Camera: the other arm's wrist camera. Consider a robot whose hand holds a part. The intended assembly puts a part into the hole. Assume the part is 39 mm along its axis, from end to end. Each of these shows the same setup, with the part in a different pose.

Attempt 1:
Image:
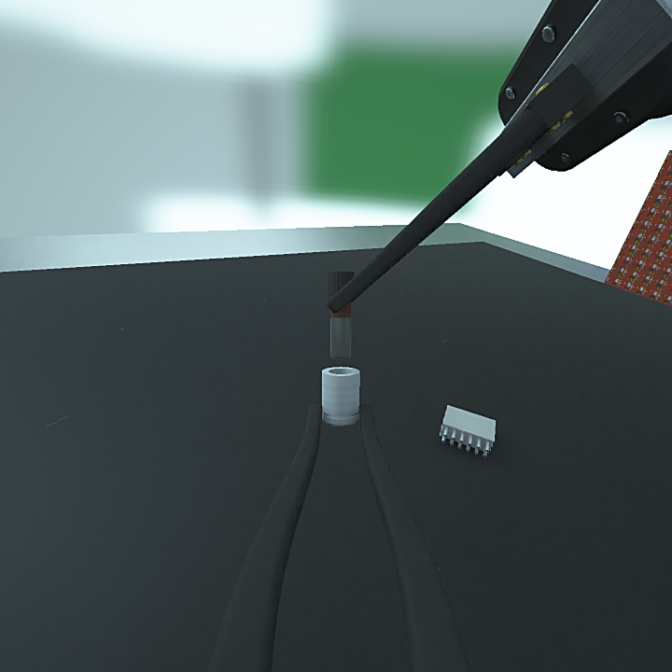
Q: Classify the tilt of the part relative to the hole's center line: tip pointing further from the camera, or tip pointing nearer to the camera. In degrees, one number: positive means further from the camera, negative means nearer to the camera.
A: 0
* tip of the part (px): [340, 358]
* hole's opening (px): [340, 371]
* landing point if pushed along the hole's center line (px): [340, 371]
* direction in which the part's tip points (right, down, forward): [0.00, 0.99, 0.14]

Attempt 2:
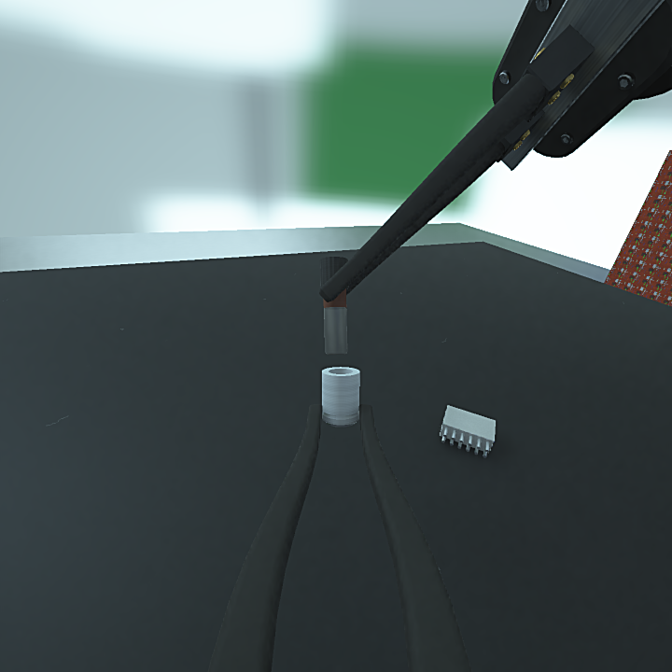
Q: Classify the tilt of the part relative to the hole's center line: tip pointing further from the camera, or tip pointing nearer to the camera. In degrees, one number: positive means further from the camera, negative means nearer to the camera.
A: -9
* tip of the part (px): [336, 353]
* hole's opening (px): [340, 371]
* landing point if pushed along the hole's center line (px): [336, 379]
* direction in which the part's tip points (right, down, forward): [0.03, 1.00, -0.01]

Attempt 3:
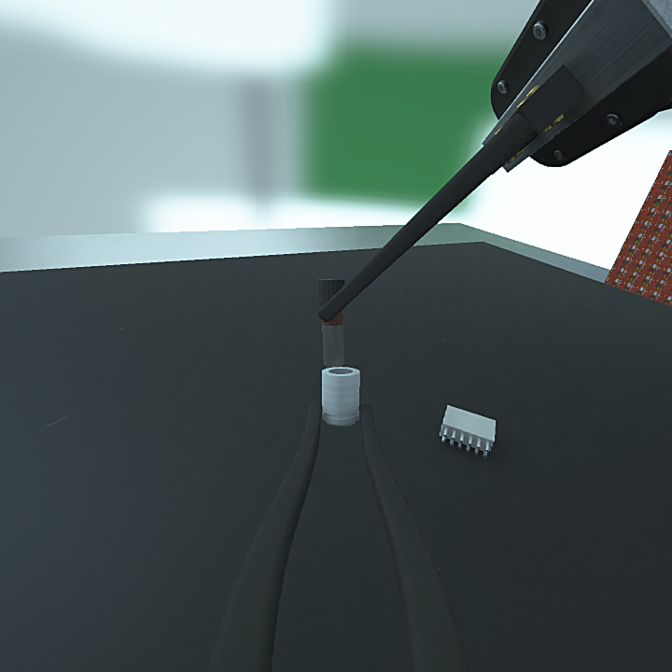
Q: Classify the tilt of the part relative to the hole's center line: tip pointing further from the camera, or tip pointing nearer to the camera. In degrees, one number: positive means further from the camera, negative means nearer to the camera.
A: 3
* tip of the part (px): [333, 364]
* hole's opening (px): [340, 371]
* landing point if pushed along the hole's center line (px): [333, 370]
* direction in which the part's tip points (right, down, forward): [0.02, 0.98, 0.20]

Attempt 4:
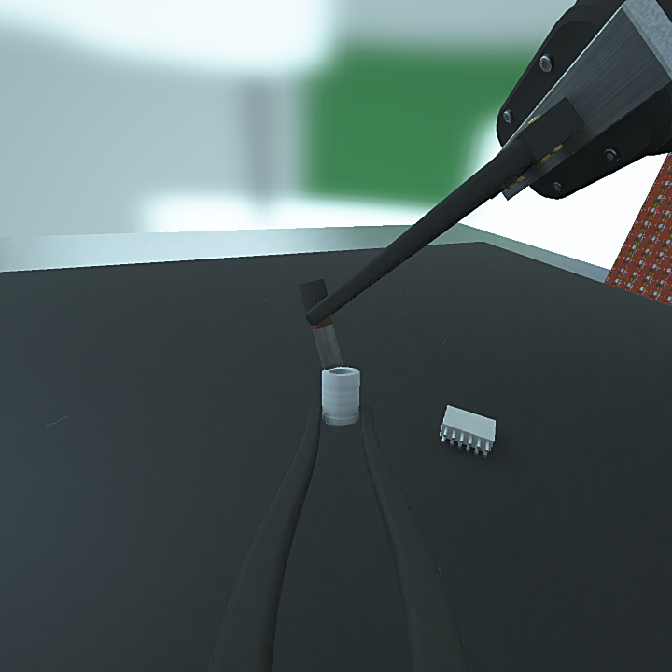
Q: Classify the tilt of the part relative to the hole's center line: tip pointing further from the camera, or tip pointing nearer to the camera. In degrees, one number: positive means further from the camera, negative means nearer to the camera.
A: 0
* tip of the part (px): [333, 366]
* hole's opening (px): [340, 371]
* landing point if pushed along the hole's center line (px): [333, 372]
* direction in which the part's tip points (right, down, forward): [0.25, 0.96, 0.14]

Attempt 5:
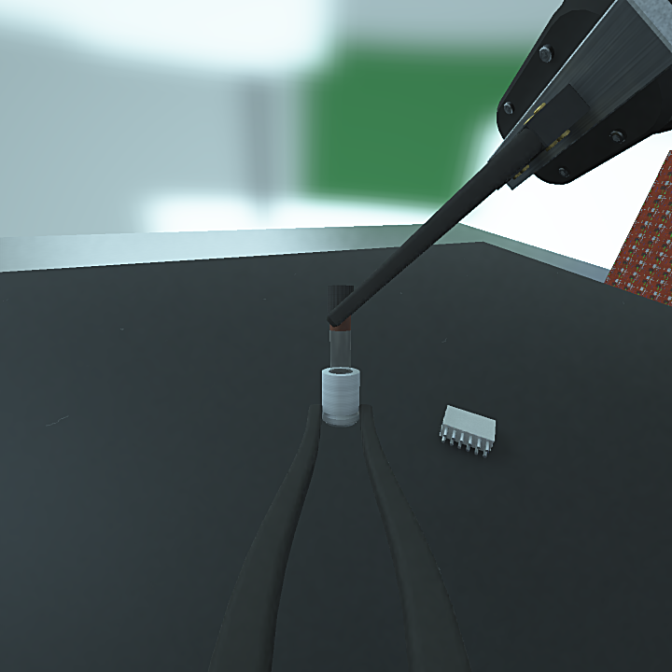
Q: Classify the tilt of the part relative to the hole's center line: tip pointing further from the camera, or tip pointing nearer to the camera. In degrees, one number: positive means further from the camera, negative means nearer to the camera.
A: 0
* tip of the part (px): [340, 370]
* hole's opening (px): [340, 371]
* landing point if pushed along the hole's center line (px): [340, 371]
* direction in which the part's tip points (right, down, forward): [0.00, 0.99, 0.13]

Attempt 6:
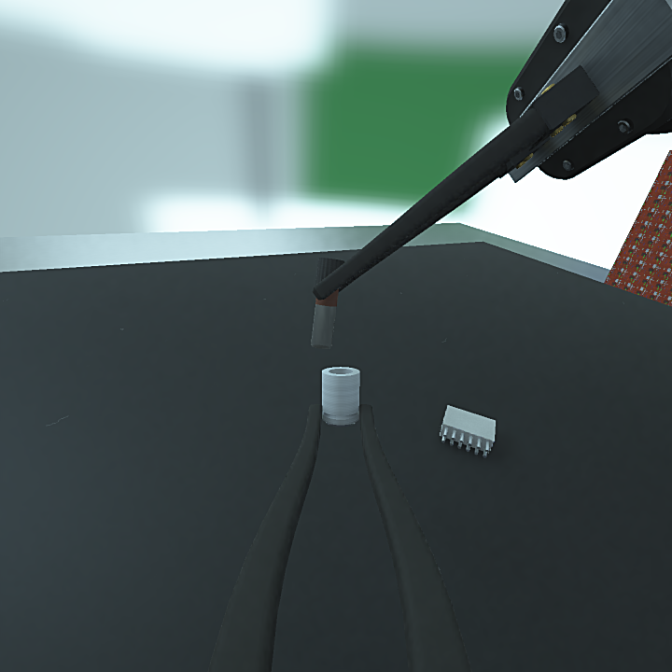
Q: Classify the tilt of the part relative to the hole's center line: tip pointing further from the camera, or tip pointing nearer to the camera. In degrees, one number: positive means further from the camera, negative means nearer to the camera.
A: 1
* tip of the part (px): [321, 346]
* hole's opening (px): [340, 371]
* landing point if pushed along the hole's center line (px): [321, 371]
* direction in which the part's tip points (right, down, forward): [-0.13, 0.98, 0.15]
